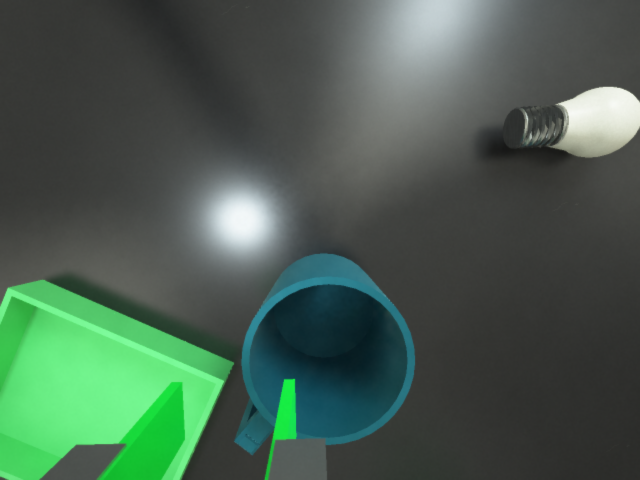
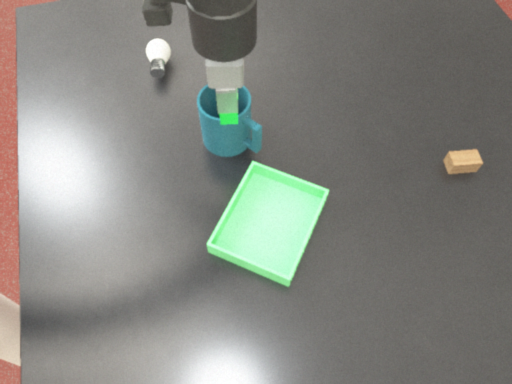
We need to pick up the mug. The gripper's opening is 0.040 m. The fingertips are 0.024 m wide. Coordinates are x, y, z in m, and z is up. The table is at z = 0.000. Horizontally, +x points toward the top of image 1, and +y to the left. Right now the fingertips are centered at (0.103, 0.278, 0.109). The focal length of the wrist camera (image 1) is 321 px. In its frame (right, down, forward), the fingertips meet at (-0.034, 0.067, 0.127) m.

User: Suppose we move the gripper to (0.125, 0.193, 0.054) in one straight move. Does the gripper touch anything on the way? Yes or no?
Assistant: Yes

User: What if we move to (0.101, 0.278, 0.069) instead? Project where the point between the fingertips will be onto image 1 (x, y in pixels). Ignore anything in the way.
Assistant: (252, 367)

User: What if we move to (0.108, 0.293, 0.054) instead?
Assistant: (231, 342)

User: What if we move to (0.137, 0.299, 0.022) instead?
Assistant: (235, 280)

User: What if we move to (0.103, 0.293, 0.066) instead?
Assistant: (225, 361)
